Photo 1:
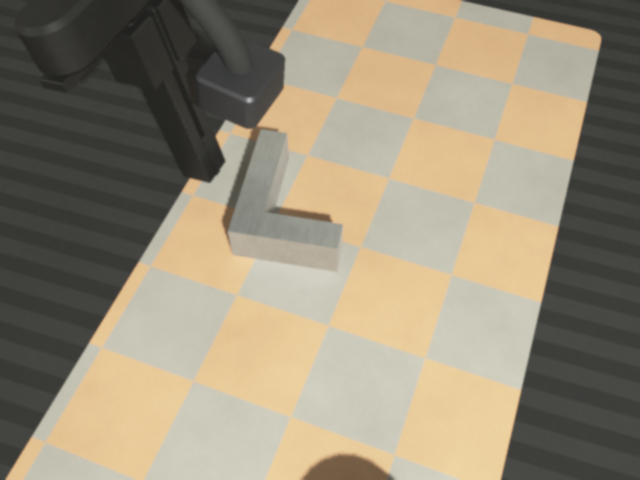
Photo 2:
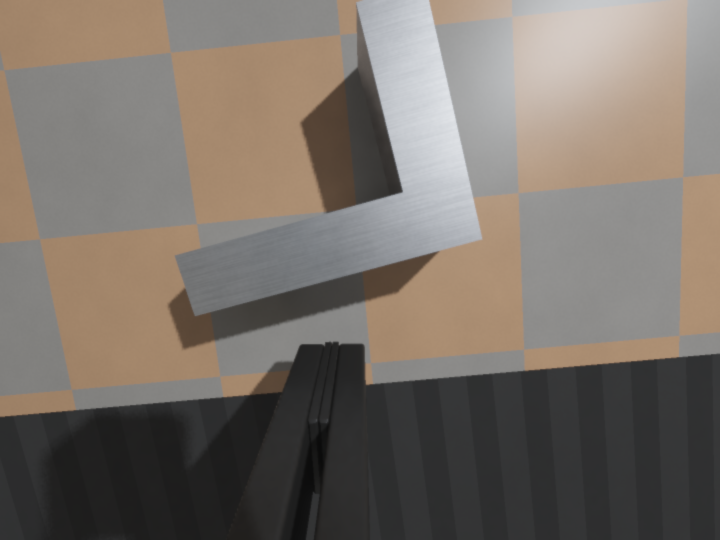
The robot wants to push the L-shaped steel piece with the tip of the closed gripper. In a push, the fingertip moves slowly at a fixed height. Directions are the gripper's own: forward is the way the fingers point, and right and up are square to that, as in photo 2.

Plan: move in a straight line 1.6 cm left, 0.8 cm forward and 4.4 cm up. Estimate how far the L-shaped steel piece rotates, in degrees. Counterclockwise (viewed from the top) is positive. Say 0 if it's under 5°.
-29
